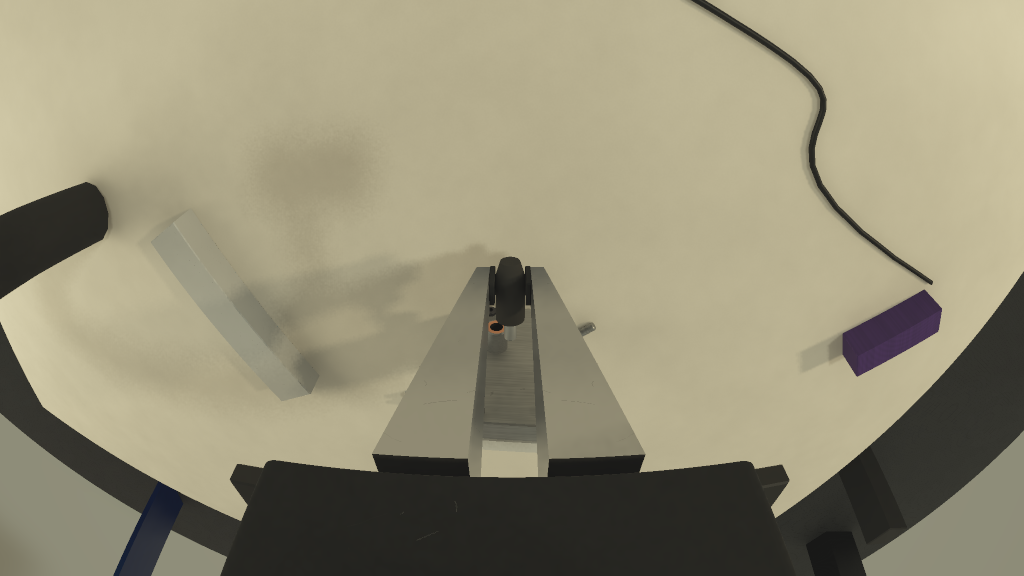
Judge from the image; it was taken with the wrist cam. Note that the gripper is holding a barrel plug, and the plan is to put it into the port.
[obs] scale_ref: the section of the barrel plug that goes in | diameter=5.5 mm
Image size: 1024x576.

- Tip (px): [510, 338]
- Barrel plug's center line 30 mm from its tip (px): [510, 279]
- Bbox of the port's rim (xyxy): [490, 322, 502, 331]
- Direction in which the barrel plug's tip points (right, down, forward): [0.00, 0.85, 0.52]
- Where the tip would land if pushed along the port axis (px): [510, 341]

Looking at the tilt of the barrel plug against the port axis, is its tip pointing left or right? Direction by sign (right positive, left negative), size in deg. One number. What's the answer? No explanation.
2

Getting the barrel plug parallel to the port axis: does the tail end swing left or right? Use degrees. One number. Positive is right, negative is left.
2

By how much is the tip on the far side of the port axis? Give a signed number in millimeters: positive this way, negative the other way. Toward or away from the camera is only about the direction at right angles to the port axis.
-9.7

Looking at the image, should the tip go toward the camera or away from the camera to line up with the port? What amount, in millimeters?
Away, 9.7 mm

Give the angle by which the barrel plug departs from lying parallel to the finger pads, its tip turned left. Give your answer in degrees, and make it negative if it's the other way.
0

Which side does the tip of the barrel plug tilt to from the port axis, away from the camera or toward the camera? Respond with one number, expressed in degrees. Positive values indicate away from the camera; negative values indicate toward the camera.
-4

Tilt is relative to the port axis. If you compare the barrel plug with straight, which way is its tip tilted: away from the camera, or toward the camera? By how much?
Toward the camera, 4 degrees
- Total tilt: 4 deg
